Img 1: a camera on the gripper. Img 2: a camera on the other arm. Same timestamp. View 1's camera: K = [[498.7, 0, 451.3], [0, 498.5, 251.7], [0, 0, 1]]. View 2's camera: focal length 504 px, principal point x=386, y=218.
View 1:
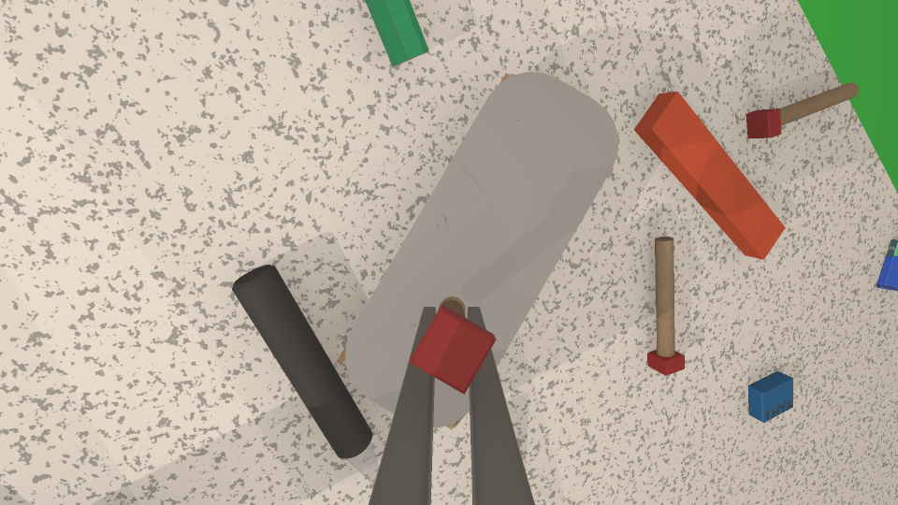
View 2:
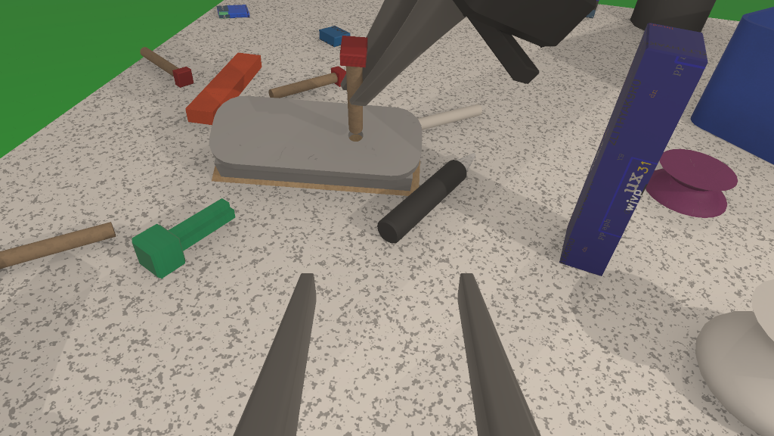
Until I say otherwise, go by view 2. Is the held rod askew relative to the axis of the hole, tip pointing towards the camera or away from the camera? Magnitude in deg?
towards, 1°
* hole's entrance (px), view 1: x=452, y=309
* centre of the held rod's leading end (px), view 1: x=450, y=312
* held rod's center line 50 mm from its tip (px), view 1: x=452, y=345
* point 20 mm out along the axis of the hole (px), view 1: x=452, y=318
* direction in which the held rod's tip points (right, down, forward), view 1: [-0.01, 0.01, 1.00]
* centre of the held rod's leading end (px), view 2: x=355, y=128
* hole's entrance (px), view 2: x=355, y=135
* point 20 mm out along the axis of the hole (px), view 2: x=354, y=111
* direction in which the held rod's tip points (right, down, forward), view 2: [-0.04, 0.42, 0.91]
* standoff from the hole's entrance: 6.6 mm
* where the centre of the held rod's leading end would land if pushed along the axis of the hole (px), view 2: x=356, y=135
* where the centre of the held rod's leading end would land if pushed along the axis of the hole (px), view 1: x=451, y=310

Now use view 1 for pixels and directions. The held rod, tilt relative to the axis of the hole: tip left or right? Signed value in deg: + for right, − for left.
0

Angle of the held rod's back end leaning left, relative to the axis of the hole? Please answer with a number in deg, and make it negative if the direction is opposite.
0
